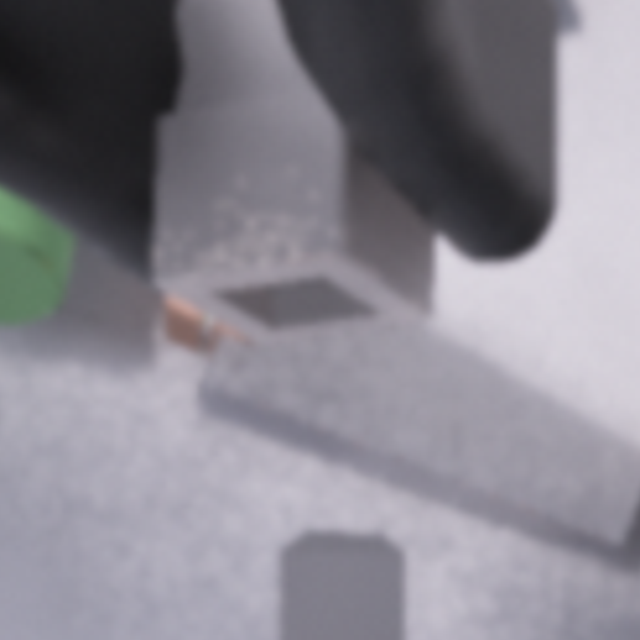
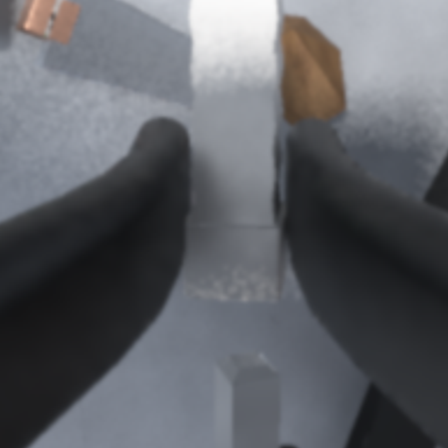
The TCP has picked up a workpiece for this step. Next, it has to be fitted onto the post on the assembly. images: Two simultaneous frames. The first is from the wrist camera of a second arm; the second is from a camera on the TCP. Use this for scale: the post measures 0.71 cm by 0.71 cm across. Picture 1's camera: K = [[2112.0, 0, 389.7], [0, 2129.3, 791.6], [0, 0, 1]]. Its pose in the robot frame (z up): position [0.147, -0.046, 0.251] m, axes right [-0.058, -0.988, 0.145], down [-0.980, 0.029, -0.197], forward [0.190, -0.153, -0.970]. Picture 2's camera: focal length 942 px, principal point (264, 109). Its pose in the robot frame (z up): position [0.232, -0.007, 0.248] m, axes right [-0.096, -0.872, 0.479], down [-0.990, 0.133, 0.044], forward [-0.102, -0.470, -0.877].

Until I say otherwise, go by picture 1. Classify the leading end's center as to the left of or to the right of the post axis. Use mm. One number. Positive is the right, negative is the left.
-3
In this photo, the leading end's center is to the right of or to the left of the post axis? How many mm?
left, 3 mm
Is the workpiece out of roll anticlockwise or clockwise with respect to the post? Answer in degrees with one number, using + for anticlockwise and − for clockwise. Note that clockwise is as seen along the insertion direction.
-28
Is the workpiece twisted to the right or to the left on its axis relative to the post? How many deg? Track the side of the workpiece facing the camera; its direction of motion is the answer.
left, 28 deg
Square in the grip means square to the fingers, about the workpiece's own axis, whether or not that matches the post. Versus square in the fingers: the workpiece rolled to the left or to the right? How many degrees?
left, 7 deg
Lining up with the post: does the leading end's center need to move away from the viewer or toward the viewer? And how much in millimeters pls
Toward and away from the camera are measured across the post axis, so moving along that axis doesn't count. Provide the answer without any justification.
away, 3 mm
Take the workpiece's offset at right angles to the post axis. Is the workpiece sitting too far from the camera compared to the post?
No
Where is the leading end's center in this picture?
(296, 303)
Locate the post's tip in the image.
(342, 537)
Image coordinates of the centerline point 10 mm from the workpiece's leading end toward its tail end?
(300, 133)
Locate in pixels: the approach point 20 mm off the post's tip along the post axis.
(347, 198)
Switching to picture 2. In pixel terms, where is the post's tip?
(247, 360)
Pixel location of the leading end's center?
(237, 283)
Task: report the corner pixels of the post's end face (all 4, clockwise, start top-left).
(227, 355), (256, 351), (267, 364), (238, 369)
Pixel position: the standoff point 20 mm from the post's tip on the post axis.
(249, 221)
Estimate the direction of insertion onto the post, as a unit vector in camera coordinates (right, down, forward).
[-0.02, 0.98, 0.20]
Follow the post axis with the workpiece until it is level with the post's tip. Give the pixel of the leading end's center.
(236, 373)
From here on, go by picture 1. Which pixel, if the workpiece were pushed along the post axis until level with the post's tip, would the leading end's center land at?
(293, 526)
